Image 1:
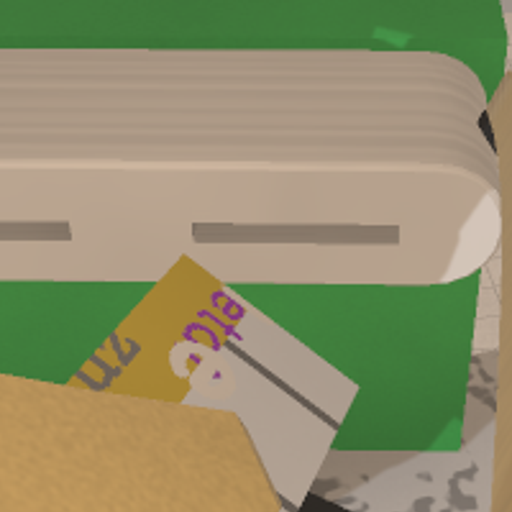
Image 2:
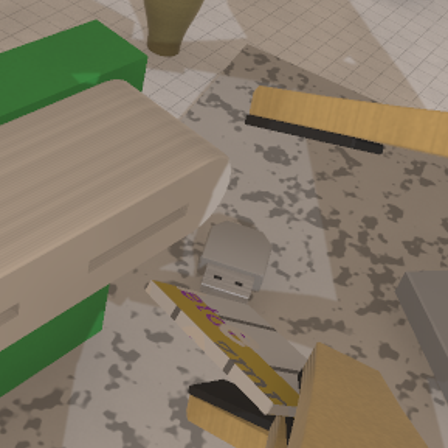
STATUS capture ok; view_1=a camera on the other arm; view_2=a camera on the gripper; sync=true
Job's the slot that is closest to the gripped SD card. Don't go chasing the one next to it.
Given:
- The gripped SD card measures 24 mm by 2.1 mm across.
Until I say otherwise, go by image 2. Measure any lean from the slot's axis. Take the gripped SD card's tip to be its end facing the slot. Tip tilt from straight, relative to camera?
19.7° away from the camera.

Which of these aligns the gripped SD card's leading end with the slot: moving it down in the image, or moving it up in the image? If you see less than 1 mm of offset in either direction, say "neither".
Up

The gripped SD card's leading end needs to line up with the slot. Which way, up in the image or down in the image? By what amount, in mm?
Up, 2 mm

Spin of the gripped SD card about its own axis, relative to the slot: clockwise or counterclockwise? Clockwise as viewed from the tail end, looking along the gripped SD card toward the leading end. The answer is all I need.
Clockwise

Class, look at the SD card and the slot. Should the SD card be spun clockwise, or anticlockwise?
anticlockwise

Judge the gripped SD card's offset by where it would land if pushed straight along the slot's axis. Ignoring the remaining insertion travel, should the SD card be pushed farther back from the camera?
Yes.

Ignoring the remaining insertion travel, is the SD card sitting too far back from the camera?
No.

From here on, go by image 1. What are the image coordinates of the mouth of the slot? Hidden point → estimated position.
(295, 233)

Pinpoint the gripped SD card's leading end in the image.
(267, 325)

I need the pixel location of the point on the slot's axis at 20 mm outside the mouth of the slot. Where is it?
(289, 350)

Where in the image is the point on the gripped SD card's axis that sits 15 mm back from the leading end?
(217, 399)

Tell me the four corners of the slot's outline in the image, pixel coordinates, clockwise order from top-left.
(191, 222), (399, 225), (398, 244), (193, 242)

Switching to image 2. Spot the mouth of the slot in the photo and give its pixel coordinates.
(140, 236)

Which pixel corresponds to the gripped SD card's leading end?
(199, 297)

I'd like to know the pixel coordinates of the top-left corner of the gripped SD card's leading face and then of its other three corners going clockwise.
(150, 278), (247, 304), (241, 313), (144, 290)

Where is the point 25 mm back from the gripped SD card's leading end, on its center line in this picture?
(290, 386)

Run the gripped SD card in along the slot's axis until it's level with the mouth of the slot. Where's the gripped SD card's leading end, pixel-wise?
(130, 242)

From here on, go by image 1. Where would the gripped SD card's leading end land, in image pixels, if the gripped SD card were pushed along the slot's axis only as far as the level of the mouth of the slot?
(274, 233)
